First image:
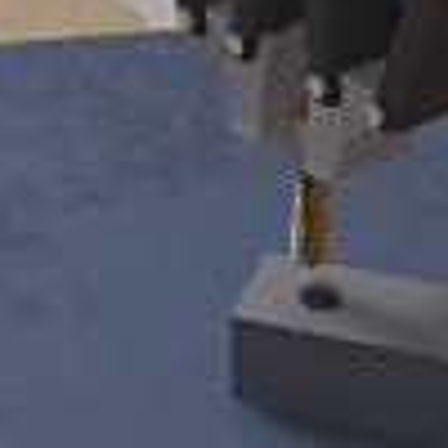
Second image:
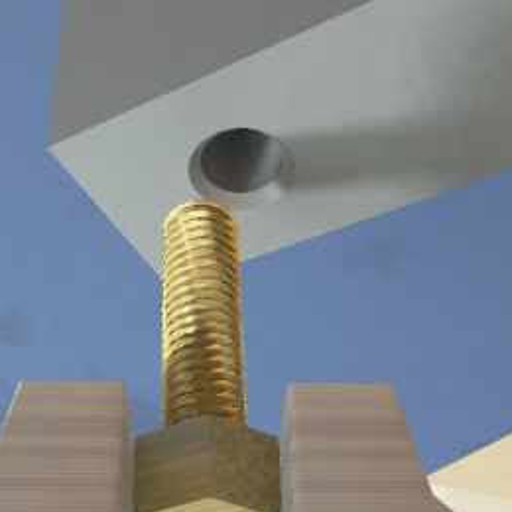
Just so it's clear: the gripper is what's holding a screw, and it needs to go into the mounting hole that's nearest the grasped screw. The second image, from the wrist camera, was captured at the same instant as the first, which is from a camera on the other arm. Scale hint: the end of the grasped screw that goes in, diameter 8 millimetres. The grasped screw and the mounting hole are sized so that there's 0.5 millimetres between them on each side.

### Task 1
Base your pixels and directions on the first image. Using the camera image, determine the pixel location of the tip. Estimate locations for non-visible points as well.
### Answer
(308, 258)
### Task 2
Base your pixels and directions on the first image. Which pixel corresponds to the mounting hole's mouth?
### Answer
(322, 295)
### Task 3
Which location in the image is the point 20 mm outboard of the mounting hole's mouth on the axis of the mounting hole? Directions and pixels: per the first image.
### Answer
(324, 218)
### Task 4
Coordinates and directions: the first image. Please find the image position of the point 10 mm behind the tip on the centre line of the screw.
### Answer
(311, 219)
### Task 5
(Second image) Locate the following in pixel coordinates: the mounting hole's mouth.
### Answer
(241, 170)
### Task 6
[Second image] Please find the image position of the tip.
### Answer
(200, 227)
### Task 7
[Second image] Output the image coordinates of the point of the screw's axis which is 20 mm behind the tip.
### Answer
(203, 384)
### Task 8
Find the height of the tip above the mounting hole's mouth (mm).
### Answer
7.7
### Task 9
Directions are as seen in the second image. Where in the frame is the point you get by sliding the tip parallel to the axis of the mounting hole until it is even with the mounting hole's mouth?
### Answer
(201, 171)
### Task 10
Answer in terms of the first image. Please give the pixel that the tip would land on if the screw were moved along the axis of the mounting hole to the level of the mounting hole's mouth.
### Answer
(308, 287)
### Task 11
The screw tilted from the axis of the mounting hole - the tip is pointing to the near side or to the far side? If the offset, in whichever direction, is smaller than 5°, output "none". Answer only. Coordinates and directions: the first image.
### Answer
none
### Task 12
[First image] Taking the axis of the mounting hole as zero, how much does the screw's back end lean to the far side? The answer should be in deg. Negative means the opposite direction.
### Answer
1
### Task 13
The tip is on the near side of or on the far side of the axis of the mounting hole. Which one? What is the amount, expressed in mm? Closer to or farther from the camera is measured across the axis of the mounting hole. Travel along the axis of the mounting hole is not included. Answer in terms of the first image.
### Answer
3.0 mm to the far side
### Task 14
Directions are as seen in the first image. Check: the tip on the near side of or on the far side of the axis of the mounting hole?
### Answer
Far side
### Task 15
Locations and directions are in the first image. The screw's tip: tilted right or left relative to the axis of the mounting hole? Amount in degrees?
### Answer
3° left
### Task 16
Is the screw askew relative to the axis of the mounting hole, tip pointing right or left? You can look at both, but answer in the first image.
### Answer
Left
